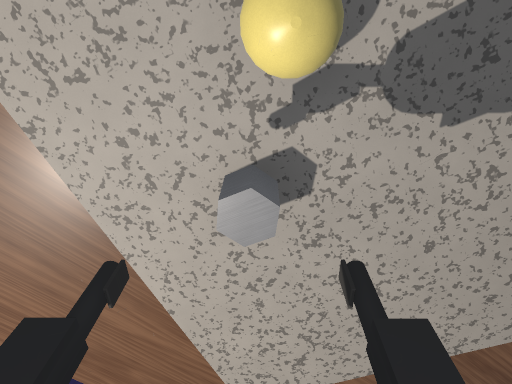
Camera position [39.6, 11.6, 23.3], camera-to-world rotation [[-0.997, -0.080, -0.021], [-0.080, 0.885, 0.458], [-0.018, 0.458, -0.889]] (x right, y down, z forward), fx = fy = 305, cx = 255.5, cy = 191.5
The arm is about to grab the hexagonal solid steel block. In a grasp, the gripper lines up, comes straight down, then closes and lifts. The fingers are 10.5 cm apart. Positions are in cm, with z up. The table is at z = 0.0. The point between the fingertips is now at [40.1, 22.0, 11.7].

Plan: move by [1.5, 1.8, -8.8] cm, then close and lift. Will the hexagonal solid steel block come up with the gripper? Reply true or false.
true

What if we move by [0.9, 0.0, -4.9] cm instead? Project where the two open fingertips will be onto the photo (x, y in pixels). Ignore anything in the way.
[143, 214] and [307, 214]

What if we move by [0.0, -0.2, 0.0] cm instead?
[127, 264] and [340, 264]
